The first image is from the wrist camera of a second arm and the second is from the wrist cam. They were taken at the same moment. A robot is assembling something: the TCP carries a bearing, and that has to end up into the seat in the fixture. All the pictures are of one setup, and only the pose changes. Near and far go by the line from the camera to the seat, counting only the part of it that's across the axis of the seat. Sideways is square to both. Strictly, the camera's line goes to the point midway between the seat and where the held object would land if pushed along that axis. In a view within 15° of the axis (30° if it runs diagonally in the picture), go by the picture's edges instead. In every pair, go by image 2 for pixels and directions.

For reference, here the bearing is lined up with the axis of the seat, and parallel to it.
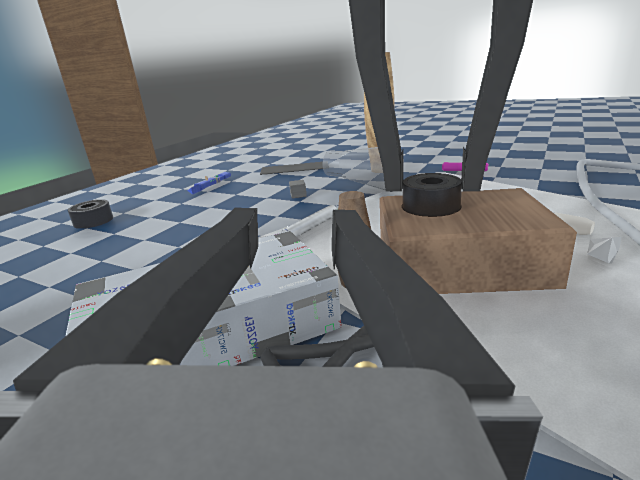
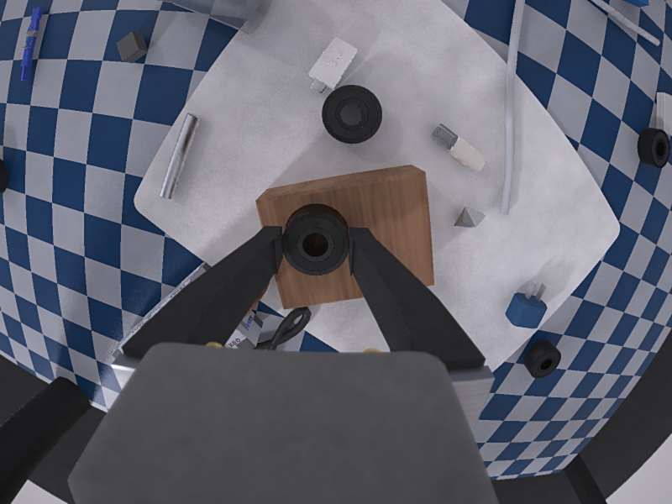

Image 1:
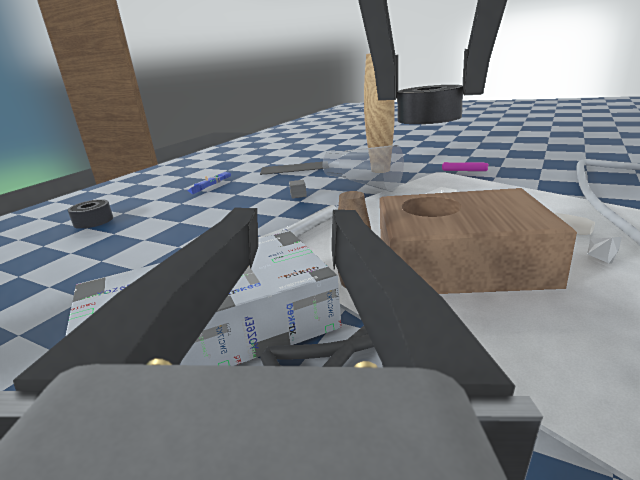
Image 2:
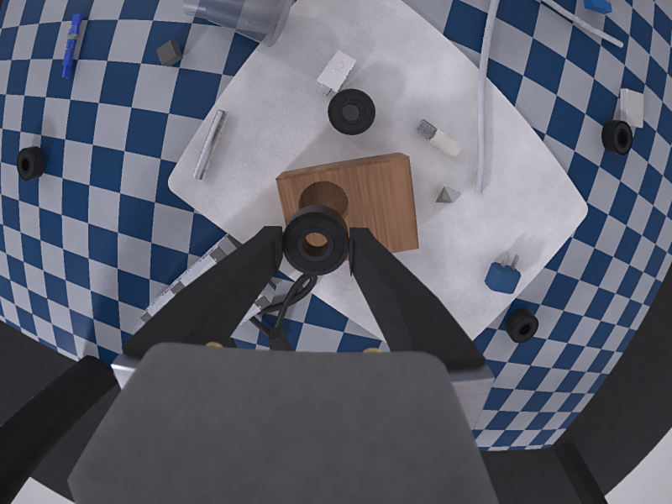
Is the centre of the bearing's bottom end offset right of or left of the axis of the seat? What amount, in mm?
left, 3 mm

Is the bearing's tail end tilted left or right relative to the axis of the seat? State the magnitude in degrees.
left, 1 deg

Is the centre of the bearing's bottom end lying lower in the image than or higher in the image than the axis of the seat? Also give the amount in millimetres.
lower, 4 mm

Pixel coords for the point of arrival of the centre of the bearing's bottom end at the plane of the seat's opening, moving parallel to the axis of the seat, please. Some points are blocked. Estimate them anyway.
[320, 211]

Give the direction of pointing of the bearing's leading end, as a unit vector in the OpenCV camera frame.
[0.01, -0.36, 0.93]

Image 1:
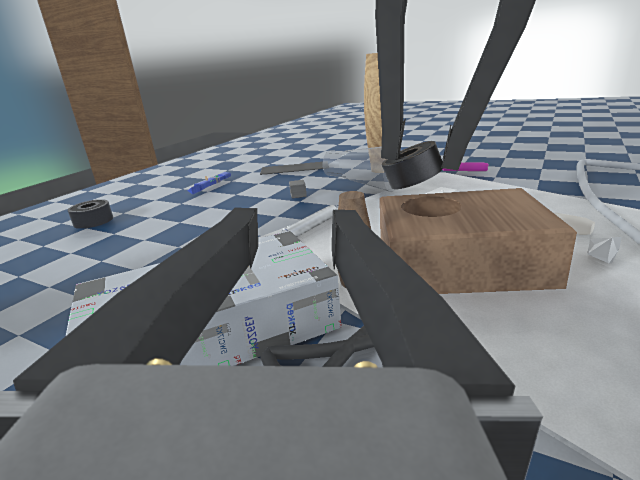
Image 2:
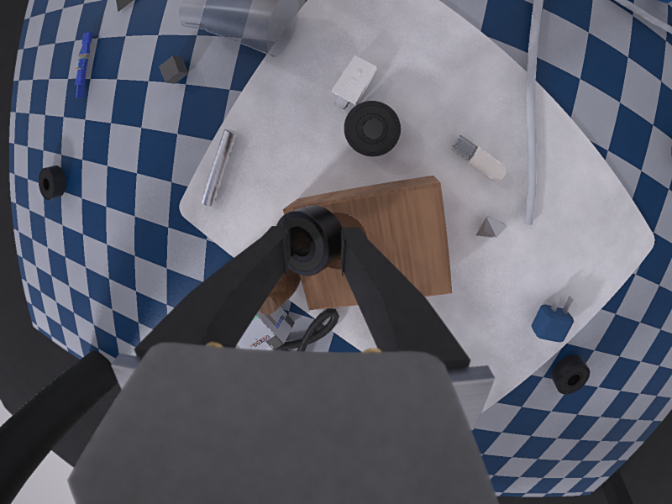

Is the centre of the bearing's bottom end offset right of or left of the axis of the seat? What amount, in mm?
left, 13 mm

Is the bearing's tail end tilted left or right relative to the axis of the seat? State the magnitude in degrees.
left, 18 deg

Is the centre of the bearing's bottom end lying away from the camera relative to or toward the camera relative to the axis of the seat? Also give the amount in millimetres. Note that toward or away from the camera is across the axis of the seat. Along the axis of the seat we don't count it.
toward, 3 mm

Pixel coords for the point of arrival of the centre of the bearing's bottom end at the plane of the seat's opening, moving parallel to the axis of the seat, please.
[322, 228]

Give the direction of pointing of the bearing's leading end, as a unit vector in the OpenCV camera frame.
[0.51, -0.30, 0.81]

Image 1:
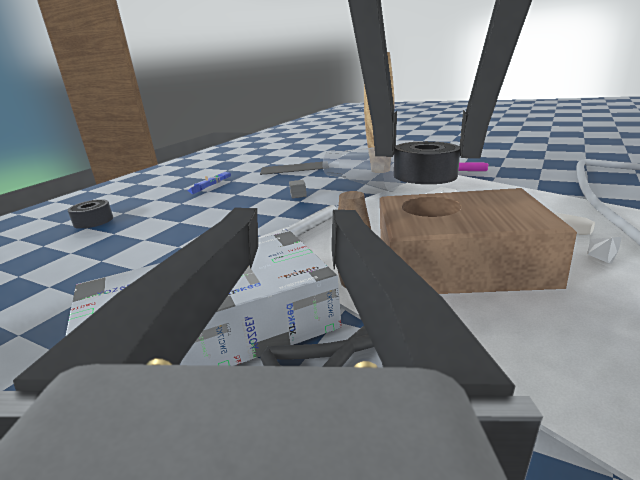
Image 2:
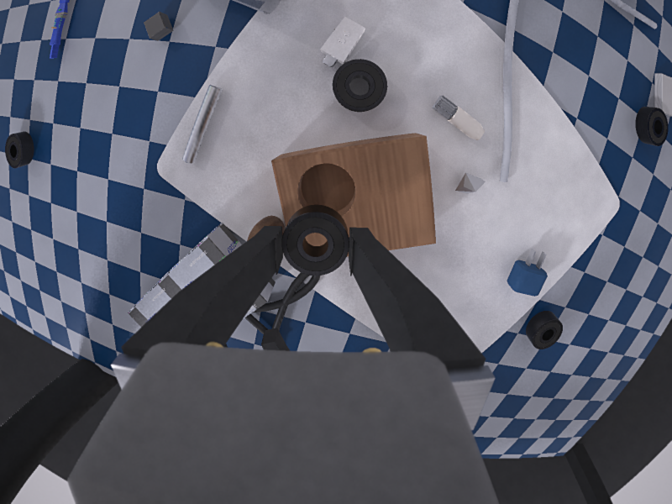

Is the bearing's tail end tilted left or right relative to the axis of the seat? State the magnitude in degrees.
right, 2 deg

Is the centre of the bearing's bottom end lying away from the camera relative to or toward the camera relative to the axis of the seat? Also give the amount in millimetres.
away, 21 mm

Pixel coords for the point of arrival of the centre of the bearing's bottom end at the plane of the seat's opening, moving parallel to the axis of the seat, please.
[320, 221]

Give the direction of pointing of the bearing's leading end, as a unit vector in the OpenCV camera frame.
[-0.01, -0.37, 0.93]

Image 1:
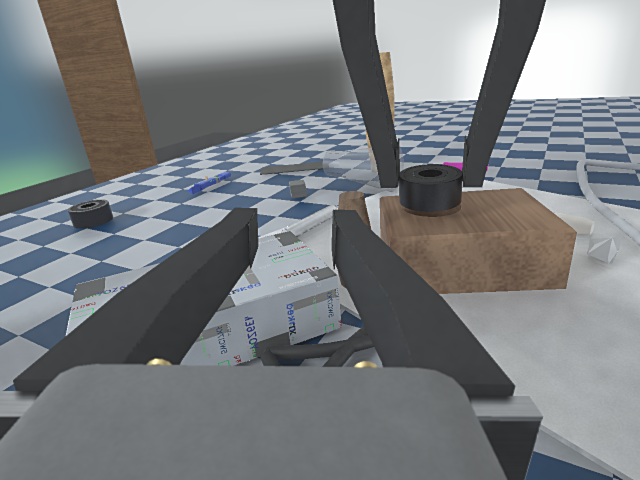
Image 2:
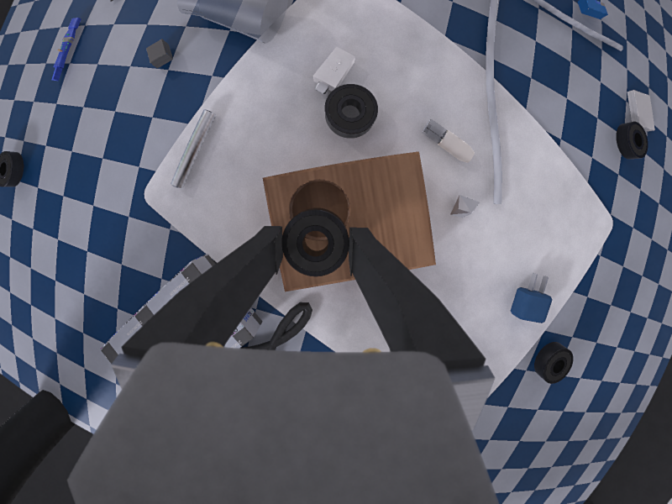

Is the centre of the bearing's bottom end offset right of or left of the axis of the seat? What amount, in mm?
left, 1 mm

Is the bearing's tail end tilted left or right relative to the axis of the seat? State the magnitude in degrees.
left, 1 deg

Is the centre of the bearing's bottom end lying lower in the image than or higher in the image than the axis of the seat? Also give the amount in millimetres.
lower, 17 mm

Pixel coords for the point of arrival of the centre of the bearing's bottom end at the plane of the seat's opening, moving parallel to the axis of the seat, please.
[317, 237]

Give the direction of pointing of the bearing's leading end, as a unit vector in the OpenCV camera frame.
[-0.01, -0.19, 0.98]
